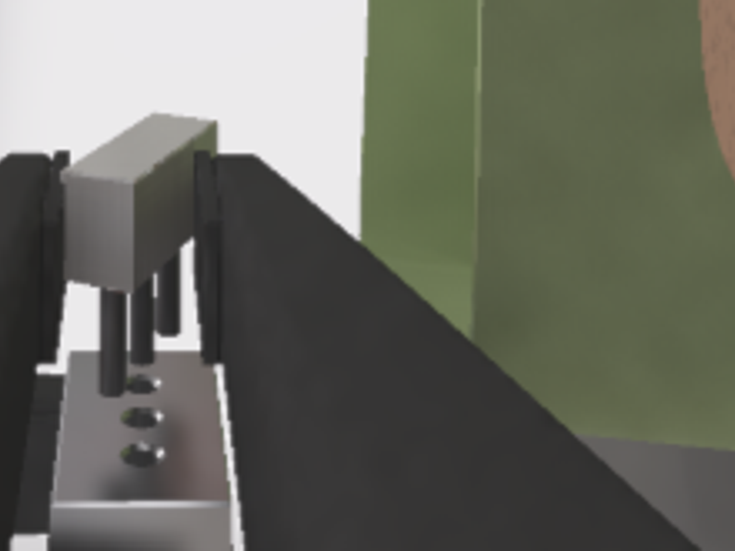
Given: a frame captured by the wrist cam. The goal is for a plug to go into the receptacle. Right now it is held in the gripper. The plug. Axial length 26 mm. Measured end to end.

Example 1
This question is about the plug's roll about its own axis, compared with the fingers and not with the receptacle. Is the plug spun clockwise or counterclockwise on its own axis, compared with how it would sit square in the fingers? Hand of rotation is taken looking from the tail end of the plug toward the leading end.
Clockwise
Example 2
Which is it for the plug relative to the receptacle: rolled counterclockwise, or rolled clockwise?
Clockwise
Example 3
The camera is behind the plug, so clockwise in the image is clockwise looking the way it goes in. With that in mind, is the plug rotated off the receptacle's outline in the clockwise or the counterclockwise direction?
It's rotated off in the clockwise direction.
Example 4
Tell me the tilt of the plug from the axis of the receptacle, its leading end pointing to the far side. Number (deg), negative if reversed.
0.3
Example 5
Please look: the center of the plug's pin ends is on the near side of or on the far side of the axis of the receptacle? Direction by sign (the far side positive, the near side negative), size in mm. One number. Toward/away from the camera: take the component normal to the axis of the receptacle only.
3.0
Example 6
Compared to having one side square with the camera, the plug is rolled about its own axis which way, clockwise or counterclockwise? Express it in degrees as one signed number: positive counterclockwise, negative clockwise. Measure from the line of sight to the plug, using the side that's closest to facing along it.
-24.2
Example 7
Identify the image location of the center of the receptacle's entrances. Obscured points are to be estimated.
(141, 417)
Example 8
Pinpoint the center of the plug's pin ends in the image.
(141, 360)
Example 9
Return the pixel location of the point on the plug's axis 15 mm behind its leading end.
(143, 233)
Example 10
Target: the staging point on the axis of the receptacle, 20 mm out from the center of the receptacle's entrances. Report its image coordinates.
(143, 245)
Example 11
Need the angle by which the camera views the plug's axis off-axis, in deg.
64.6
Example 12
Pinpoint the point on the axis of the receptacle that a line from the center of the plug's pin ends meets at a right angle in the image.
(142, 372)
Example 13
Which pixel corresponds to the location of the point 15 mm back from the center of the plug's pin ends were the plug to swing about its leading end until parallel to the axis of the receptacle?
(143, 233)
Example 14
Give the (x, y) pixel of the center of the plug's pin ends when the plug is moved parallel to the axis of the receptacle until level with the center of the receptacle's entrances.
(141, 404)
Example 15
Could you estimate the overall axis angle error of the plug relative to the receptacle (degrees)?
0.3
